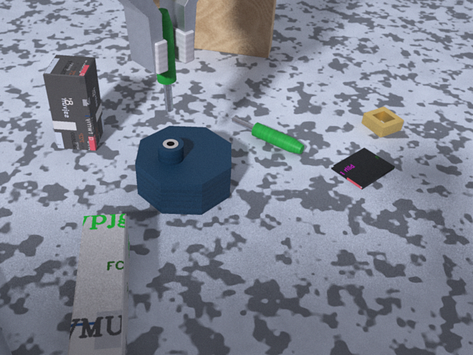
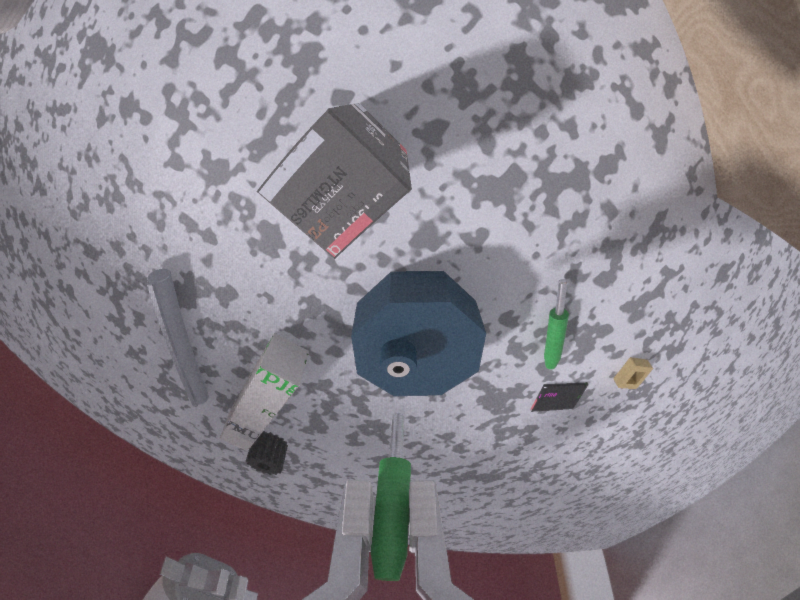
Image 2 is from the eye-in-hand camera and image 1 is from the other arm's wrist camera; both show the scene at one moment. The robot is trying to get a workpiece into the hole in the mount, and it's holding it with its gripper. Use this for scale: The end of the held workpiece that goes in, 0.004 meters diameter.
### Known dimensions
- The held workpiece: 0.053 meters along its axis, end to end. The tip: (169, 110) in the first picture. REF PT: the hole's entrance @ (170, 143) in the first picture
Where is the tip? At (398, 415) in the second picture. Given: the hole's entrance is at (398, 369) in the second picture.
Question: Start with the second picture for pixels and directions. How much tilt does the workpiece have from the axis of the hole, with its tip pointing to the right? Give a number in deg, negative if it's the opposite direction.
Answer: 3
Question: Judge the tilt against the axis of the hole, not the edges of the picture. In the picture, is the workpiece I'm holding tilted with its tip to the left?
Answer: No
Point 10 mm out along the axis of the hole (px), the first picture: (170, 128)
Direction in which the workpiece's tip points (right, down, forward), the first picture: [-0.01, 0.74, 0.67]
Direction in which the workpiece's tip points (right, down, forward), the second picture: [0.05, -0.57, 0.82]
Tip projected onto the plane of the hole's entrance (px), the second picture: (398, 369)
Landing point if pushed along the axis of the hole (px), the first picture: (170, 143)
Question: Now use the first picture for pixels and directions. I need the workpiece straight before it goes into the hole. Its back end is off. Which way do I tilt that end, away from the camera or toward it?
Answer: Away from the camera.
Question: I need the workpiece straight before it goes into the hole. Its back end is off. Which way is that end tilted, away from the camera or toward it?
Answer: Toward the camera.
